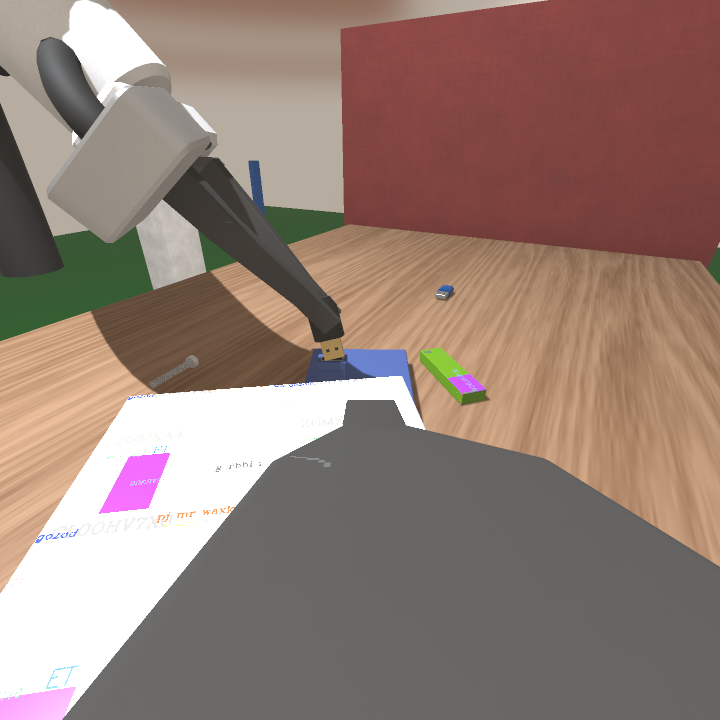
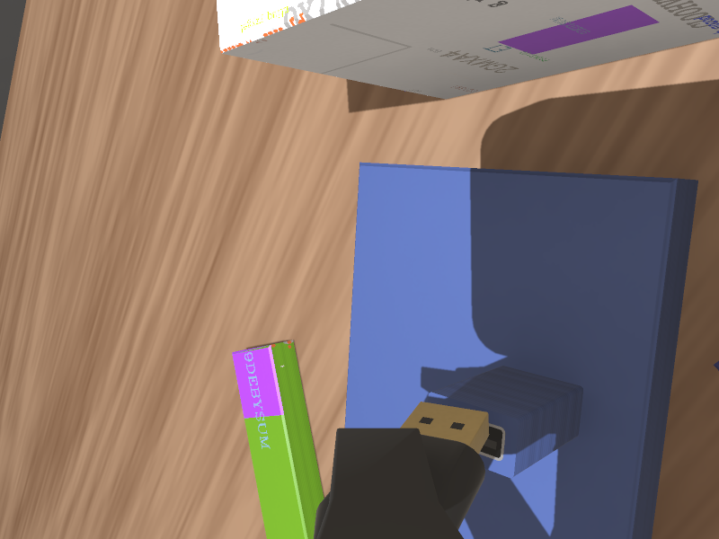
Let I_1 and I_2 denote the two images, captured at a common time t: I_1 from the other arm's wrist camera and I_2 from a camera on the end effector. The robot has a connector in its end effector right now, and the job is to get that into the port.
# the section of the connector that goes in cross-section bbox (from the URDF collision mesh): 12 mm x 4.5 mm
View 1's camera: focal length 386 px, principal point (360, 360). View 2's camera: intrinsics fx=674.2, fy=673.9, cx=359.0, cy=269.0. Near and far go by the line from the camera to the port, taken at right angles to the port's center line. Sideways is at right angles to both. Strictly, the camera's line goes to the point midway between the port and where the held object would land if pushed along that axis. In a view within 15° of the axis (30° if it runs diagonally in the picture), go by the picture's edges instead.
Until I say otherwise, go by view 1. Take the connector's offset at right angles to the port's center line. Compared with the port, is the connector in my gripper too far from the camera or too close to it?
It's too close to the camera.

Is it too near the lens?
Yes

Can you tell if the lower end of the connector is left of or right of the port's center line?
right

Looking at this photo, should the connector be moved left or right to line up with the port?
It should be moved left.

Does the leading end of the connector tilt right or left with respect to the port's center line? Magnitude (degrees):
12.7° right

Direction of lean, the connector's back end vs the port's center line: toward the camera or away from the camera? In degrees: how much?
14.1° away
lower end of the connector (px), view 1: (335, 357)
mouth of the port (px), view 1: (332, 358)
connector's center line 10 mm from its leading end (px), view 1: (330, 341)
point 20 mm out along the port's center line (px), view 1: (331, 328)
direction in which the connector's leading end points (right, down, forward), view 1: [0.24, 0.93, 0.28]
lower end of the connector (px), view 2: (454, 417)
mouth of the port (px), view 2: (469, 433)
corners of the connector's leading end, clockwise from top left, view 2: (420, 400), (488, 411), (489, 435), (421, 423)
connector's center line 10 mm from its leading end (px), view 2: (432, 450)
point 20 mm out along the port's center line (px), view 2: (396, 468)
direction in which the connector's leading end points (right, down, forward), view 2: [0.45, -0.32, 0.84]
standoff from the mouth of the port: 1.9 mm
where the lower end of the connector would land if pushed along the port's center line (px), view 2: (460, 415)
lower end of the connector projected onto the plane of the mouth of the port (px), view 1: (335, 360)

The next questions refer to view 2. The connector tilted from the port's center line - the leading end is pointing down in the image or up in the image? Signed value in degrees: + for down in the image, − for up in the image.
-18.5

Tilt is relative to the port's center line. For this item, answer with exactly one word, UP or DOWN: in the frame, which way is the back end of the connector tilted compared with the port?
DOWN
